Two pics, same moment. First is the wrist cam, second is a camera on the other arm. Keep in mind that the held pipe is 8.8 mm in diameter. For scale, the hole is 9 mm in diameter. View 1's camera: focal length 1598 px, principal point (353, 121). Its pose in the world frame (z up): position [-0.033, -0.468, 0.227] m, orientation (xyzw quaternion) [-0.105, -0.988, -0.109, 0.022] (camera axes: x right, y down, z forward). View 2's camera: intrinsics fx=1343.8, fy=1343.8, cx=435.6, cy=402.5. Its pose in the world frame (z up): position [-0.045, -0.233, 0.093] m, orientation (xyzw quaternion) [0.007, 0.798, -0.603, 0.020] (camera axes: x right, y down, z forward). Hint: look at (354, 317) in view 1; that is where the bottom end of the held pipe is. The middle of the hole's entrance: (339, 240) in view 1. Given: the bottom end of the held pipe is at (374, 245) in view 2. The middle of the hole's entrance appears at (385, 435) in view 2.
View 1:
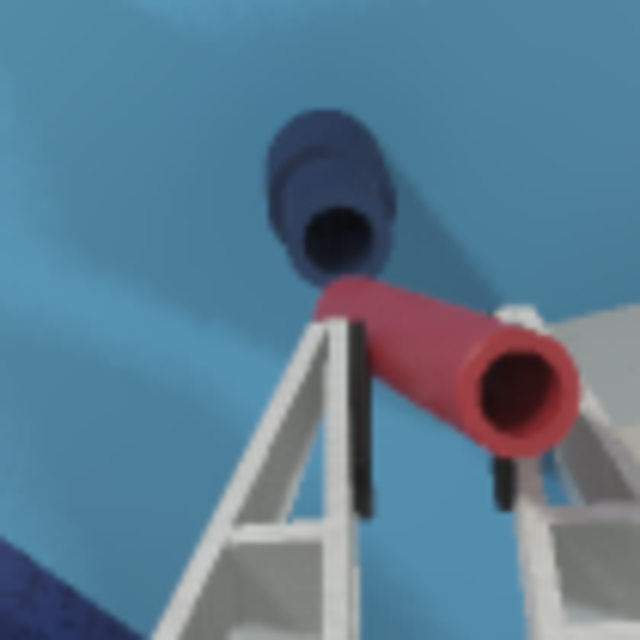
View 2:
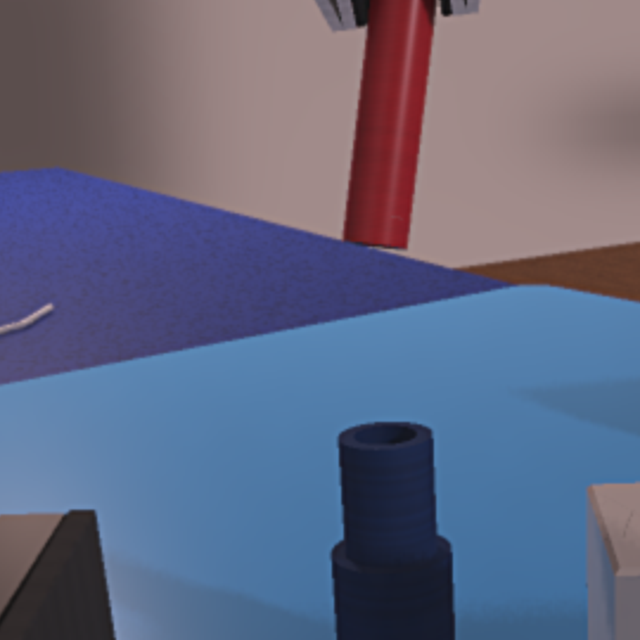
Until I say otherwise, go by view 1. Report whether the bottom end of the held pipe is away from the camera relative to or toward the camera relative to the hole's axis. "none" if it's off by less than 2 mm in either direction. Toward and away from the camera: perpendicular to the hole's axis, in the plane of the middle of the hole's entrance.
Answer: none

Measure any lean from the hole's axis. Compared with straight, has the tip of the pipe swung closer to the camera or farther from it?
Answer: farther

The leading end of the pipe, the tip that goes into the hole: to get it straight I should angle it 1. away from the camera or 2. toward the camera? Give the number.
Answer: 2

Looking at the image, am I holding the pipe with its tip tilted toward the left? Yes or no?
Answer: Yes

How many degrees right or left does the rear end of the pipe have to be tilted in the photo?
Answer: 9° left.

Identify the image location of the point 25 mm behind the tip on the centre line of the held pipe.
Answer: (402, 339)

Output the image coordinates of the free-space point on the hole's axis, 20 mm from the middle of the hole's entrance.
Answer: (350, 292)

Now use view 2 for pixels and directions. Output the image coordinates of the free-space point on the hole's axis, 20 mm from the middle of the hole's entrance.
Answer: (377, 293)

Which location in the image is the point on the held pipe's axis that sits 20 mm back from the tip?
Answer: (392, 94)

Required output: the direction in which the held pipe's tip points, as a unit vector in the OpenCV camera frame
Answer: [-0.12, 0.99, 0.05]

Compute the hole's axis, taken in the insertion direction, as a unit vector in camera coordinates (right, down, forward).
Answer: [0.04, 0.96, 0.27]

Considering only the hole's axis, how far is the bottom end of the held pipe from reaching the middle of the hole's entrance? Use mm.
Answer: 26.6 mm

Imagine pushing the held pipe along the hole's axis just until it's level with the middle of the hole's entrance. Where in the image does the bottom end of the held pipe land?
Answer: (384, 436)

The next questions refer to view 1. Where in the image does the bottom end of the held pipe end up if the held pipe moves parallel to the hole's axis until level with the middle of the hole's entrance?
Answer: (340, 246)

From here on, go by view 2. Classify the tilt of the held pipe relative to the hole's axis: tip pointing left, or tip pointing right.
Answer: left

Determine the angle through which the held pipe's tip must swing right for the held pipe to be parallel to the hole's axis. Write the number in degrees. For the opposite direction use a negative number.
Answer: 10
